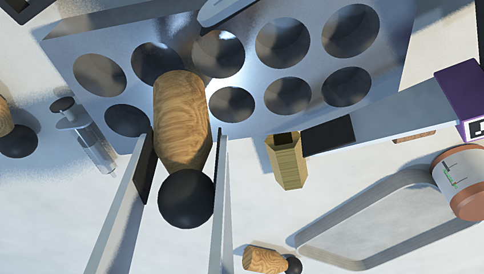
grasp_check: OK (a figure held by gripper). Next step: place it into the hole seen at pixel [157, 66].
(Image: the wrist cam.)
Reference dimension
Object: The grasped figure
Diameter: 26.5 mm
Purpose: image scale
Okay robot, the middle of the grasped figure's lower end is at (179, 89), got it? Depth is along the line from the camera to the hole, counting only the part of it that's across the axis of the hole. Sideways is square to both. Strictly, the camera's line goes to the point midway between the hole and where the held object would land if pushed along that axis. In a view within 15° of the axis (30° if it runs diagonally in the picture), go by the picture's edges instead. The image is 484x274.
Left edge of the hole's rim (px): (131, 57)
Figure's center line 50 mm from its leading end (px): (185, 171)
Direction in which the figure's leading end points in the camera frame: [-0.18, -0.80, 0.58]
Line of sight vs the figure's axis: 44°
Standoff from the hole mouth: 4 mm
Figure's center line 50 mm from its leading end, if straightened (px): (161, 161)
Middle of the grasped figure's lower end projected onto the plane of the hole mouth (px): (180, 84)
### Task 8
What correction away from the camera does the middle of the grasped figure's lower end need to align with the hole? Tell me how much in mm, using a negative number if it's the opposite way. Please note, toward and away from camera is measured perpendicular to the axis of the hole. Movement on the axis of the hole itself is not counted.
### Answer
-6
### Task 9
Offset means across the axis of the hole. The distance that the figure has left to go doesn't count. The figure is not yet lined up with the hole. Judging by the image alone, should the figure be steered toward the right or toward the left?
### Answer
Toward the left
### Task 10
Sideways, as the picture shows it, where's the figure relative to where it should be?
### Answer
Too far right
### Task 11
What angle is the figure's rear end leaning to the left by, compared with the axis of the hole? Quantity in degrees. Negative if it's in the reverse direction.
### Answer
-13
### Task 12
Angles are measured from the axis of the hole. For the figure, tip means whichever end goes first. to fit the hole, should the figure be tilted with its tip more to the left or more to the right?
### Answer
right
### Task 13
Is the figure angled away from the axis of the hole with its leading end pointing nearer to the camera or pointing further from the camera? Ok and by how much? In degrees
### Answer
Nearer, 5°
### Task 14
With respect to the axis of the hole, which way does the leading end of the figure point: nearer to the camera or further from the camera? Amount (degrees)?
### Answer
Nearer, 5°
